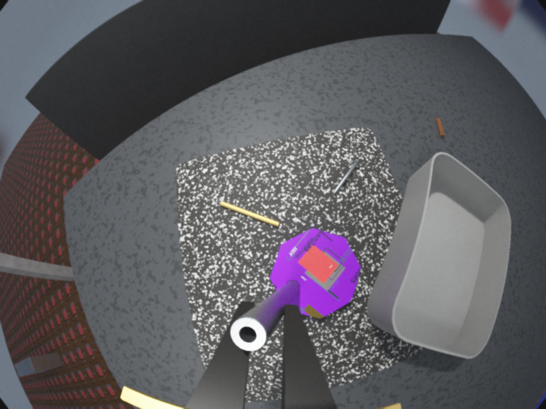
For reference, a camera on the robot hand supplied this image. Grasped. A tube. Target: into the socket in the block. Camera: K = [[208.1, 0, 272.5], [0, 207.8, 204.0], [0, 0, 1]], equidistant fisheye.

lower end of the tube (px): [292, 287]
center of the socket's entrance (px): [292, 287]
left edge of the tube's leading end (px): [285, 287]
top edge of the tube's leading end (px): [292, 280]
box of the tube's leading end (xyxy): [285, 280, 299, 294]
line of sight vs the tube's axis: 10°
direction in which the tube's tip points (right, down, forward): [0.21, 0.26, 0.94]
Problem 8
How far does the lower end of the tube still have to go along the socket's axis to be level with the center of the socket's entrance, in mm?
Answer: Unclear when looking along the axis: probably 0 to 14 mm. A side view would help.
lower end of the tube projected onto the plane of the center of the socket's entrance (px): [292, 287]
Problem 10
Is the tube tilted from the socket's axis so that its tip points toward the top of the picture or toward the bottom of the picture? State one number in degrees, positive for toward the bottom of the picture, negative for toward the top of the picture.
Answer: -3
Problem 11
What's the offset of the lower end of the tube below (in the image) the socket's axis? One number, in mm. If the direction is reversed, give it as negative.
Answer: -0.2
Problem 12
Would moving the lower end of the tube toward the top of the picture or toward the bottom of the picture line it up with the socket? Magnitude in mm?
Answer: 0.2 mm down
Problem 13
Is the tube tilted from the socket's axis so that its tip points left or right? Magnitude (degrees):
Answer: 9° right
